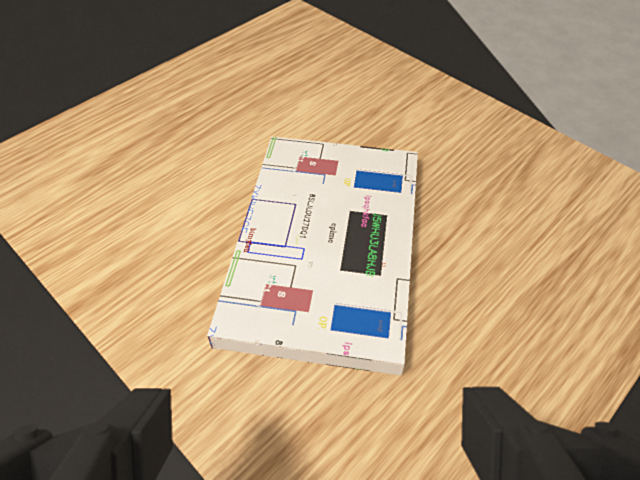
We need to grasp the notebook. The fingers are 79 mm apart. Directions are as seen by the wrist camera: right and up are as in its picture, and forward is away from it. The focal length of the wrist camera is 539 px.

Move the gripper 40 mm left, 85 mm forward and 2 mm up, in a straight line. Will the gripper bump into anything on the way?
Yes

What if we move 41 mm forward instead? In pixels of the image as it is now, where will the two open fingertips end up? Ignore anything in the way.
(204, 379) and (431, 378)

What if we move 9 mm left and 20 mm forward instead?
(160, 396) and (415, 395)

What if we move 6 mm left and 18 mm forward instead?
(168, 398) and (426, 397)

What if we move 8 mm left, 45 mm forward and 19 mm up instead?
(184, 322) and (405, 321)
